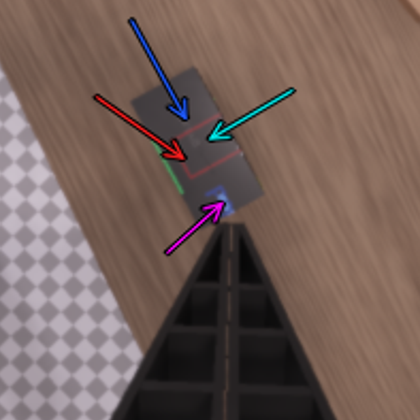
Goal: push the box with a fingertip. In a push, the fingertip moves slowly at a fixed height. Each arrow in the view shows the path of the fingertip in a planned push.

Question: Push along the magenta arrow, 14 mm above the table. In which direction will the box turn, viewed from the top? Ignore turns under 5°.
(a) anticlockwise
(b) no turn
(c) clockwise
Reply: a
